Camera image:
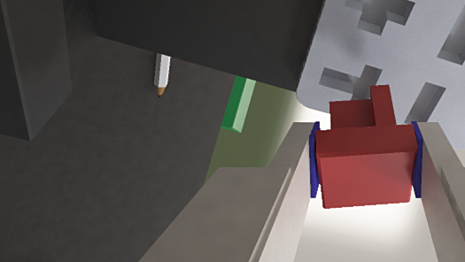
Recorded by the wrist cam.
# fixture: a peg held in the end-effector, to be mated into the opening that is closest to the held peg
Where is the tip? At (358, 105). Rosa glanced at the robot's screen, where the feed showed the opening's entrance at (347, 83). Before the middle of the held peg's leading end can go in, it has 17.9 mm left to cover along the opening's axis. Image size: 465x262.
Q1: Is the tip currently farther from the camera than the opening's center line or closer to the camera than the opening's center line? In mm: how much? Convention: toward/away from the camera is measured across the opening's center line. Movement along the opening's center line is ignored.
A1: 3 mm closer
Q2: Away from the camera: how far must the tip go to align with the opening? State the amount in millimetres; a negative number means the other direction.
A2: 3
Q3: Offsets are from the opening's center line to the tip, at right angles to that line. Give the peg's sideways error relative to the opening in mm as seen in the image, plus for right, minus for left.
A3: +5 mm
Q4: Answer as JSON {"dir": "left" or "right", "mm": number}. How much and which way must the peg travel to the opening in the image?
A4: {"dir": "left", "mm": 5}
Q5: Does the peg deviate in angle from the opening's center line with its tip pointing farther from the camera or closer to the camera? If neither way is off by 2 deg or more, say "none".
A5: closer
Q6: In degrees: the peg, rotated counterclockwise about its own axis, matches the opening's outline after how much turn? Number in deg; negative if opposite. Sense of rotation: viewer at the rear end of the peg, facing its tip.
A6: -20
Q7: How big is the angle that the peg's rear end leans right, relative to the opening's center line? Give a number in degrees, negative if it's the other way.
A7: 6
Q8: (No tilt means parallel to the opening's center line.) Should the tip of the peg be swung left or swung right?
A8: It should be swung right.
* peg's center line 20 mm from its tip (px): (363, 146)
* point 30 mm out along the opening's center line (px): (344, 131)
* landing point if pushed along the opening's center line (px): (359, 78)
